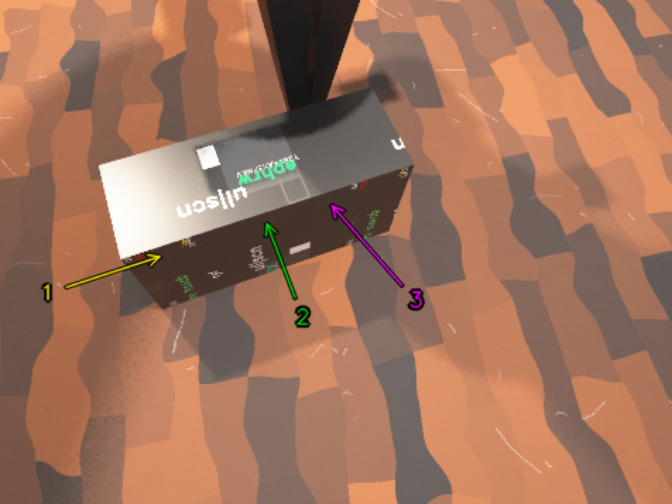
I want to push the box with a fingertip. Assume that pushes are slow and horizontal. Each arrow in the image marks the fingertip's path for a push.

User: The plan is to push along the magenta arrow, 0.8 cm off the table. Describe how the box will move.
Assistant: It slides, and turns counterclockwise by about 20° (seen from above).
